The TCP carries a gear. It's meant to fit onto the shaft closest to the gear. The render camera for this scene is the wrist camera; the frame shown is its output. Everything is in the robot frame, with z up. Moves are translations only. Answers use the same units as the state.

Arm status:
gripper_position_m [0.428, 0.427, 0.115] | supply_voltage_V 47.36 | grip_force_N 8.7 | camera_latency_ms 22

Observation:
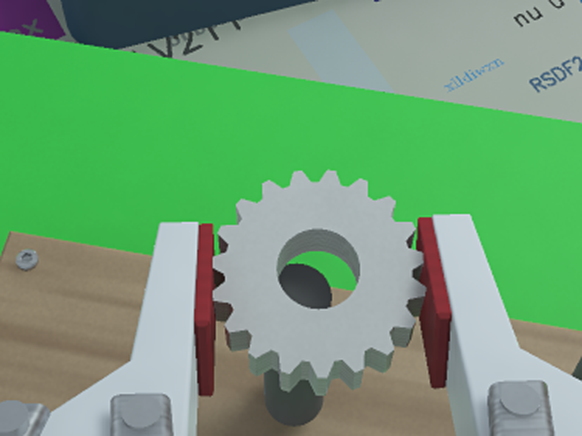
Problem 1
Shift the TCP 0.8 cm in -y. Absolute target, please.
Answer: [0.428, 0.419, 0.115]
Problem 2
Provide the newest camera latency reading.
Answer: 22 ms
